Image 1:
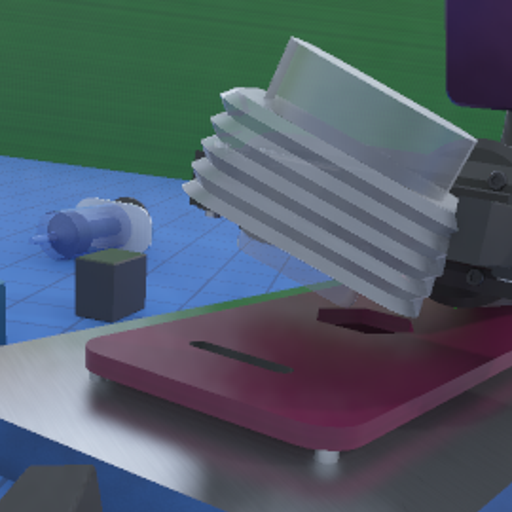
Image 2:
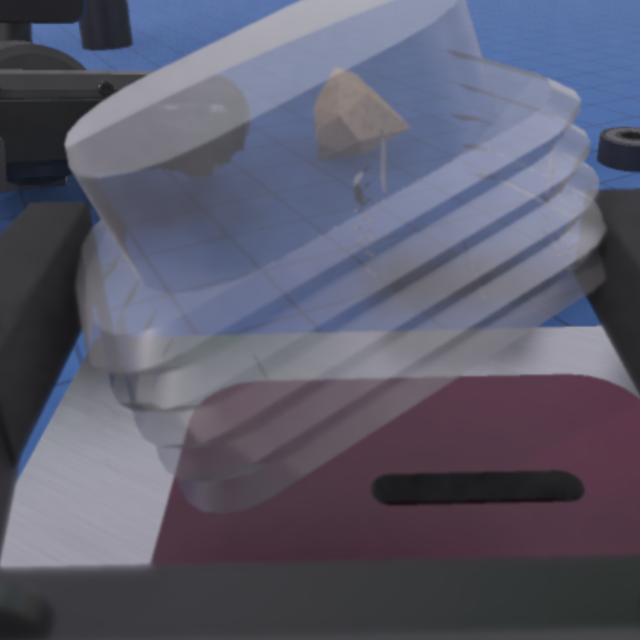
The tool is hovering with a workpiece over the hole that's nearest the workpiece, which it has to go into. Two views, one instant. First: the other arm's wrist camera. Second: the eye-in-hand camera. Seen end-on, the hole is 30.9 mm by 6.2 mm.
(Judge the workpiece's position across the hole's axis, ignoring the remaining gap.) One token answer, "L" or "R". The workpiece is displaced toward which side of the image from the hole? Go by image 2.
L
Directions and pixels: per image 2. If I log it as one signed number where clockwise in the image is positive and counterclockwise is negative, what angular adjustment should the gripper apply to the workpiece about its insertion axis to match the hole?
22°
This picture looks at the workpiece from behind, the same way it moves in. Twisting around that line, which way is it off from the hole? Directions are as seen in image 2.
Counterclockwise.
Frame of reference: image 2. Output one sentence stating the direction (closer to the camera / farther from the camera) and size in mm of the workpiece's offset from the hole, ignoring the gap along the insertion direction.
The workpiece is 2.3 mm closer to the camera.
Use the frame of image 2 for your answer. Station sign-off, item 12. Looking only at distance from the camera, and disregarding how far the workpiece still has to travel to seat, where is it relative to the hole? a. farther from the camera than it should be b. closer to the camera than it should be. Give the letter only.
b
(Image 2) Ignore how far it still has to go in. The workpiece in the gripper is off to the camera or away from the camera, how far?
To the camera, 2.3 mm.
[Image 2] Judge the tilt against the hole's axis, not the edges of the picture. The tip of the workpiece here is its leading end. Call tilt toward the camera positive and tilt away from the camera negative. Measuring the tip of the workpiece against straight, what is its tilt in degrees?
-10°
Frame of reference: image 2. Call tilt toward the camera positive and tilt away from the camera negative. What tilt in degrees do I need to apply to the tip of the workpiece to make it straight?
+10°
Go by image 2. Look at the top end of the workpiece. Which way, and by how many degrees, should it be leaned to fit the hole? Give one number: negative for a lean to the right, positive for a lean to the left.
-18°
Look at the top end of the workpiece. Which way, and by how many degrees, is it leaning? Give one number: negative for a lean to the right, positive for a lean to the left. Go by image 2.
+18°
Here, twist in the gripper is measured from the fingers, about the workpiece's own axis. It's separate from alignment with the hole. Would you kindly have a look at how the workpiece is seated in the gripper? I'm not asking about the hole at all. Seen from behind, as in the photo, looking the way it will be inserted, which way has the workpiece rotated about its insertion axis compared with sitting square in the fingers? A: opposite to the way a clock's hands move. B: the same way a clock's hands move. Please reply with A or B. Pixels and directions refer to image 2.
A
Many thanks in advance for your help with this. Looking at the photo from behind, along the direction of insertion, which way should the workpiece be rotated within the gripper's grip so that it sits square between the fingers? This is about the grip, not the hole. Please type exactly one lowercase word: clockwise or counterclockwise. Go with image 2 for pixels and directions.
clockwise
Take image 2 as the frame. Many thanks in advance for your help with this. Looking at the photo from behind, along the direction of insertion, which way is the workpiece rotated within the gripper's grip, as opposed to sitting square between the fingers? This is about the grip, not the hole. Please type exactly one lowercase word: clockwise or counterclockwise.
counterclockwise
